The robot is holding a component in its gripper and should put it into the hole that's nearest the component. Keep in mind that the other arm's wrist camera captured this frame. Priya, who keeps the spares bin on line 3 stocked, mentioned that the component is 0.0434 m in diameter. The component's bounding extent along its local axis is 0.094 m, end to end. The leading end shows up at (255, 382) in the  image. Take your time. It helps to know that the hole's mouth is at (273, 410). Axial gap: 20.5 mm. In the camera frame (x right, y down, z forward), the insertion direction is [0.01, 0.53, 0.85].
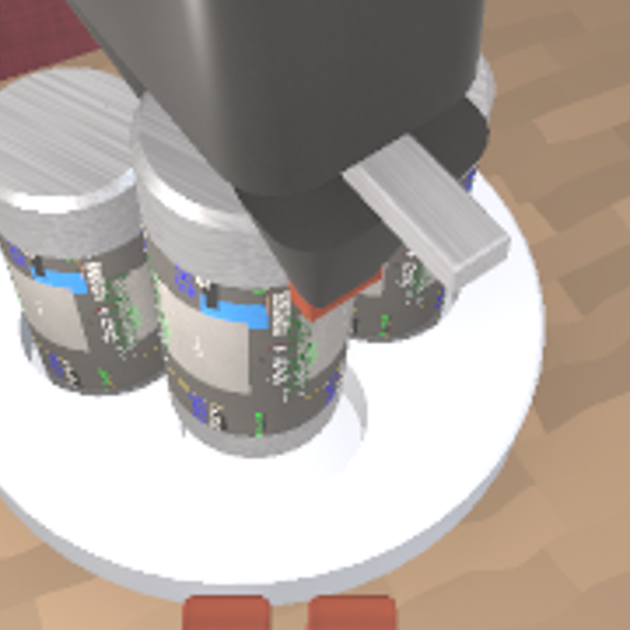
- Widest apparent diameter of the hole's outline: 188 px
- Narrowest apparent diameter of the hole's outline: 165 px
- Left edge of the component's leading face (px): (176, 383)
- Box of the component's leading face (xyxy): [176, 316, 332, 453]
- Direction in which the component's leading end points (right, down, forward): [-0.01, 0.51, 0.86]
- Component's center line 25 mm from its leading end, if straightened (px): (253, 328)
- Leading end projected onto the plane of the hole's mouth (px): (256, 420)
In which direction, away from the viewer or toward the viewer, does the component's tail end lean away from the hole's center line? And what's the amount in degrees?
1.3° toward
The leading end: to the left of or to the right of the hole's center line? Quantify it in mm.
4.6 mm left
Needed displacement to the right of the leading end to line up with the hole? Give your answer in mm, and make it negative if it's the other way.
4.6
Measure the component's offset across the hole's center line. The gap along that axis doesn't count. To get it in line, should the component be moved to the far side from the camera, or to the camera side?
To the far side from the camera, 2.9 mm.
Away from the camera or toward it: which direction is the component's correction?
Away from the camera.
